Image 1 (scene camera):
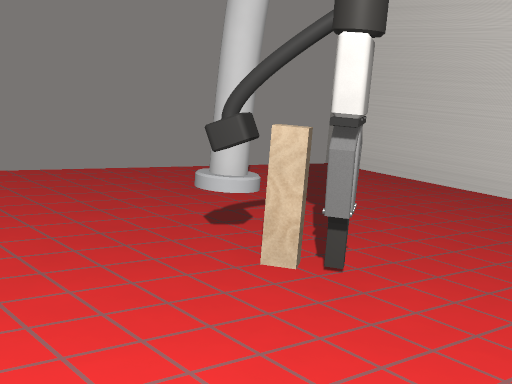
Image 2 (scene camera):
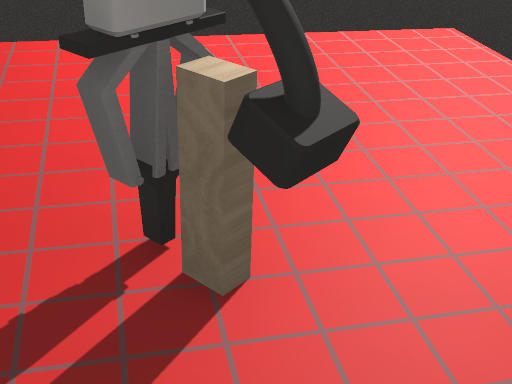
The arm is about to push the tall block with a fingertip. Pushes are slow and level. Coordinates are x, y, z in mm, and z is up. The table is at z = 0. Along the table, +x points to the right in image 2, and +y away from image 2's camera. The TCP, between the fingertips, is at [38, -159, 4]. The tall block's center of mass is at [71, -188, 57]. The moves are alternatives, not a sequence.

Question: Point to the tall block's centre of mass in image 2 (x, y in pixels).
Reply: [216, 180]

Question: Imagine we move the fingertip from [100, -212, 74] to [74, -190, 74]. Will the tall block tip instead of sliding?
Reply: Yes

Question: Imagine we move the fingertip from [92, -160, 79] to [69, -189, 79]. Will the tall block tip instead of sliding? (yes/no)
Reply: yes

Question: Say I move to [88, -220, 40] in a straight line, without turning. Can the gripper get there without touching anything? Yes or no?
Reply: No

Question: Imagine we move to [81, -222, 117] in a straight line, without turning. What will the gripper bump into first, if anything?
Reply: The tall block
